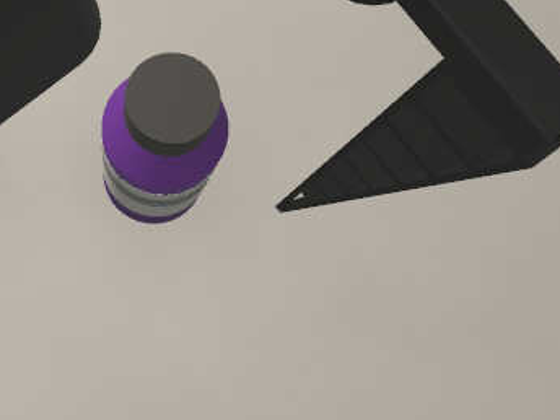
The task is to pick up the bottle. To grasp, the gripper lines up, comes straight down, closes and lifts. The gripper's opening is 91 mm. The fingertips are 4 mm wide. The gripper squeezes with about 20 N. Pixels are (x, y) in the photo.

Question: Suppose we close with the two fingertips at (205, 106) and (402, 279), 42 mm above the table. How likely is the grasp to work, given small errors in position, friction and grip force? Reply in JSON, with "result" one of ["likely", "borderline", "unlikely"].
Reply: {"result": "unlikely"}
